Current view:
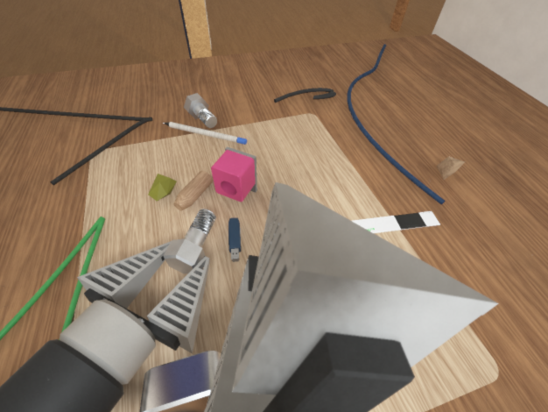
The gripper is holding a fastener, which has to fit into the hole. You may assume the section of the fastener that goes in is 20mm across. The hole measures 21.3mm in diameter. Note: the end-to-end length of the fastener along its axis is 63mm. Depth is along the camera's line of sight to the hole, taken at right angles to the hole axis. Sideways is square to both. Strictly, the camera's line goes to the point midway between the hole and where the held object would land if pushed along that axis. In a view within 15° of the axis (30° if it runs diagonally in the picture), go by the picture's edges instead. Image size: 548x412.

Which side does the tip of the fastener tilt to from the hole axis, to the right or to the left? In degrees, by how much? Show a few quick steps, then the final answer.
Tip at [207, 214]
50 mm back along its center line: [186, 254]
If it were straight, that would be at [179, 251]
The difference has a component of 7.6 px to the right
At about 1.06 px/mm, that's 7.6 / 1.06 = 7.2 mm
Its back end leans asin(7.2 / 50) = 8° that way, so its tip points to the left
Answer: left, 8°
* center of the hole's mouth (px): [228, 188]
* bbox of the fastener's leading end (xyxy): [199, 208, 215, 220]
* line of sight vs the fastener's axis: 59°
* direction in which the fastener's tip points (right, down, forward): [0.28, -0.76, 0.58]
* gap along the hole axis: 42.9 mm
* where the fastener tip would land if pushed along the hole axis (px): [228, 187]
